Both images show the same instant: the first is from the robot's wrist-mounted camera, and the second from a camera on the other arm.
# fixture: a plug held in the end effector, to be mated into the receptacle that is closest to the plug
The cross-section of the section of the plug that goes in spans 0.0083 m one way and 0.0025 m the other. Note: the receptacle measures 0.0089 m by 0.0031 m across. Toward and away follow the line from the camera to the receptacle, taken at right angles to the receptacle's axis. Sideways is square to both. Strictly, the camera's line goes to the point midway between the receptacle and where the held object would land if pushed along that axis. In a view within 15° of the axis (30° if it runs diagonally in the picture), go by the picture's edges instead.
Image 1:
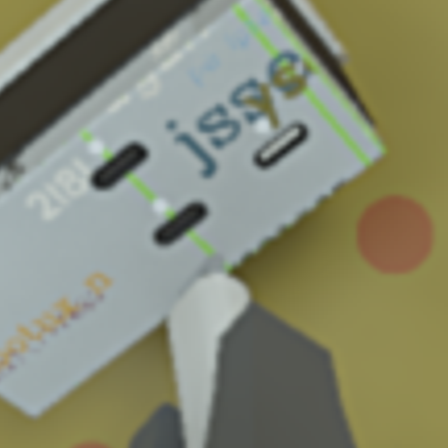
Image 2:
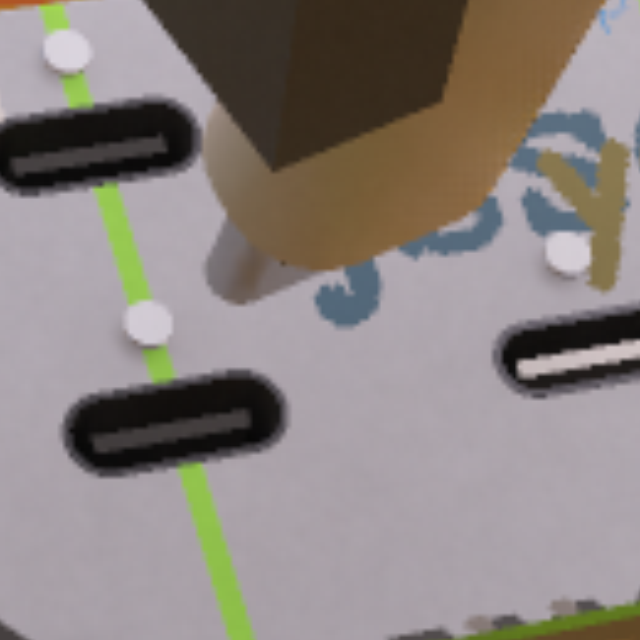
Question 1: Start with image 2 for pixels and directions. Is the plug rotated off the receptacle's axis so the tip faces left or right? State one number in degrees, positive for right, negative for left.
0.0

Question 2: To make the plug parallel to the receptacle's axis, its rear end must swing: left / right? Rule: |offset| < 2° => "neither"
neither

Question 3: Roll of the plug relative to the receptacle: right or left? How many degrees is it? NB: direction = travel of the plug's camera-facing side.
Right, 13.8°

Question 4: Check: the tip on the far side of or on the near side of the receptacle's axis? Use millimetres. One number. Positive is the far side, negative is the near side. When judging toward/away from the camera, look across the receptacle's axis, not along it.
1.1

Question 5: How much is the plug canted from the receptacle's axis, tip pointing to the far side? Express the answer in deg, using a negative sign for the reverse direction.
0.0
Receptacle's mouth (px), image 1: (180, 224)
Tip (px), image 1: (201, 275)
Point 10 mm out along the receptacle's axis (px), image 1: (187, 262)
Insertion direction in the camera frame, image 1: [-0.23, -0.56, 0.79]
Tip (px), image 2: (302, 248)
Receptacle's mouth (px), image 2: (176, 423)
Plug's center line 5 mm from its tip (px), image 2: (335, 185)
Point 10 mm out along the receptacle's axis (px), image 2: (230, 314)
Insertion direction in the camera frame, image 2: [-0.20, 0.41, 0.89]
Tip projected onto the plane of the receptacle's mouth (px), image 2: (215, 416)
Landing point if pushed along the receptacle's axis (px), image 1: (189, 217)
